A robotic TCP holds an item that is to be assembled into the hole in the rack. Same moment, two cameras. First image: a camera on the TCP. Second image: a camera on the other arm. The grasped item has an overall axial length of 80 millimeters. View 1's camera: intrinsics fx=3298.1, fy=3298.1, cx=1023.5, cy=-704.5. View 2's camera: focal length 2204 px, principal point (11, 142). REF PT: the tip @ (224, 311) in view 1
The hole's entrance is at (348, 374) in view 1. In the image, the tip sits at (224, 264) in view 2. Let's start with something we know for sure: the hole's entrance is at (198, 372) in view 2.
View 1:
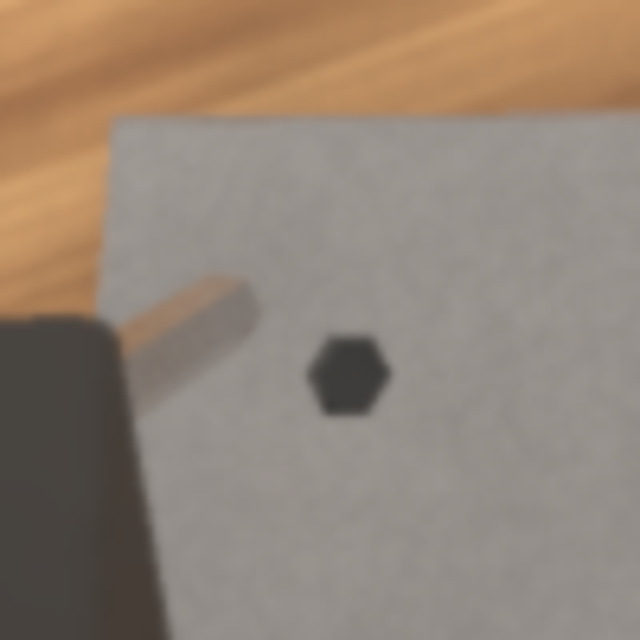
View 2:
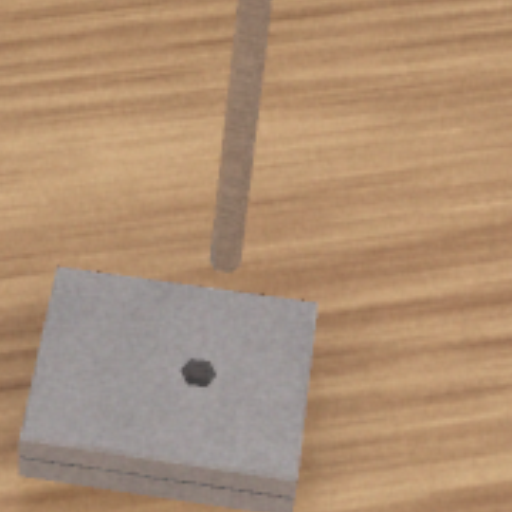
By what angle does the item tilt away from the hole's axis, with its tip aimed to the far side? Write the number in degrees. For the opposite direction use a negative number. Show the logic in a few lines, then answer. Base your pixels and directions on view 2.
Tip at (224, 264)
20 mm back along its center line: (242, 108)
If it were straight, that would be at (238, 131)
The difference has a component of 25.2 px to the far side
At about 7.68 px/mm, that's 25.2 / 7.68 = 3.3 mm
Its back end leans asin(3.3 / 20) = 9° that way, so its tip points to the near side
So: -9

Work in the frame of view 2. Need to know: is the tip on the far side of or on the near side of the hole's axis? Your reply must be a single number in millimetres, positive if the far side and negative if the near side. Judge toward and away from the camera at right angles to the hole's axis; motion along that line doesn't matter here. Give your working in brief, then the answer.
Tip at (224, 264), hole at (198, 372)
Gap along the axis ≈ 21.7 mm
Pushed straight in, it lands at (211, 389)
Its miss has a component of 15.3 px to the near side
Scale that way ≈ 7.43 px/mm
Offset = 15.3 / 7.43 = 2.1 mm
So: -2.1
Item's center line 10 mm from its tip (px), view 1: (170, 345)
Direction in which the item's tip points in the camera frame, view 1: [-0.03, 0.17, 0.98]
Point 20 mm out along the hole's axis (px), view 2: (209, 257)
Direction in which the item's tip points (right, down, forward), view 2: [-0.02, 0.78, 0.62]
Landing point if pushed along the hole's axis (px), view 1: (315, 330)

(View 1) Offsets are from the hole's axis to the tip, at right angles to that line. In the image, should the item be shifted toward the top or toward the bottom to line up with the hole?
Toward the bottom

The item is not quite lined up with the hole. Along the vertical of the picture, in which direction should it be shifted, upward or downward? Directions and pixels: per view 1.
Downward
